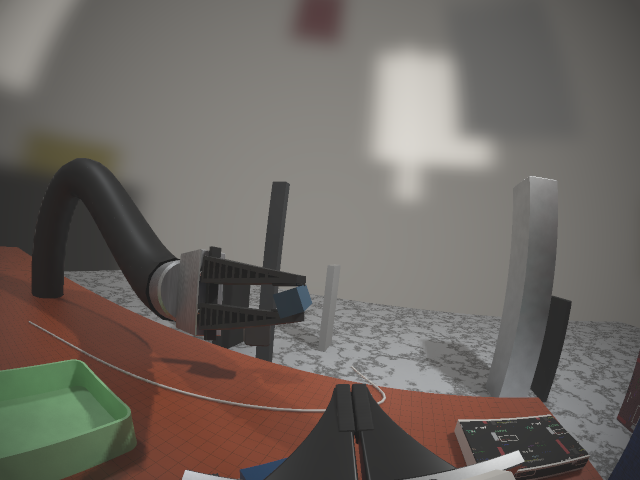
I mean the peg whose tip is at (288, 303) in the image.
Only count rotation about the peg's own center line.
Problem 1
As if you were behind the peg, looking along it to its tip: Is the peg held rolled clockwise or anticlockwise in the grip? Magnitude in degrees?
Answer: Clockwise, 20 degrees
